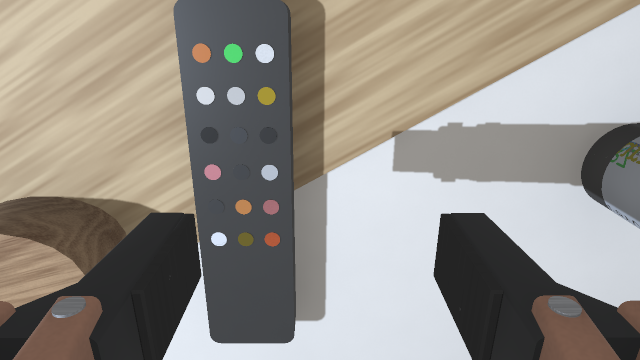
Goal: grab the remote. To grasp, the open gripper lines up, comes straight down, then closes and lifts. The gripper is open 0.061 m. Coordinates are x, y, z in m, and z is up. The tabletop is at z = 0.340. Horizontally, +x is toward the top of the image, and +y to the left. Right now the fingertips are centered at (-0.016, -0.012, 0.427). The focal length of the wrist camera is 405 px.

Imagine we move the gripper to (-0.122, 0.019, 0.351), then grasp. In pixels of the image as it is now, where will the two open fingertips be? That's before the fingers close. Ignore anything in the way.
(200, 348) and (317, 348)

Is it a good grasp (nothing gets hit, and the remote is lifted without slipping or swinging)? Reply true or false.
false
